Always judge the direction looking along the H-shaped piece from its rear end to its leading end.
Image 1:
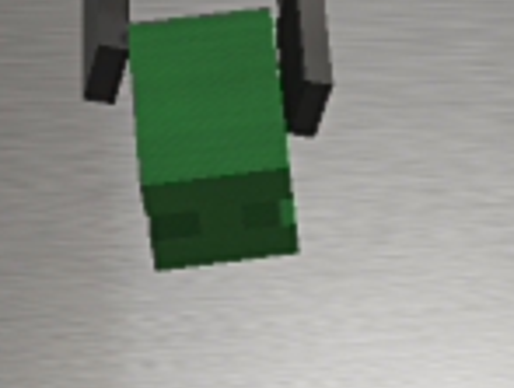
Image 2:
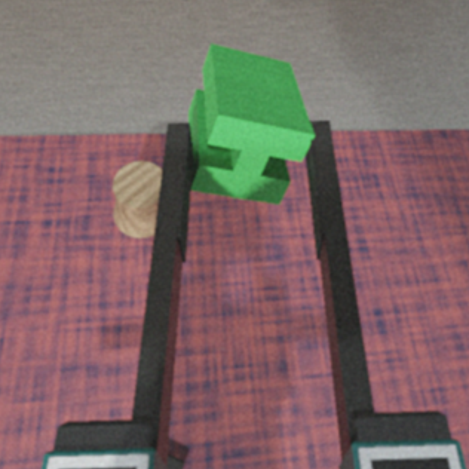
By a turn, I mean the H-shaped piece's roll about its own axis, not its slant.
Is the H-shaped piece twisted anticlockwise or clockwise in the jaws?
clockwise
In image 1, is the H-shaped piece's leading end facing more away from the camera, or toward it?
toward
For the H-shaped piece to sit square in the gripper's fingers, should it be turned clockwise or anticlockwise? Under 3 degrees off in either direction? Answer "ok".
anticlockwise
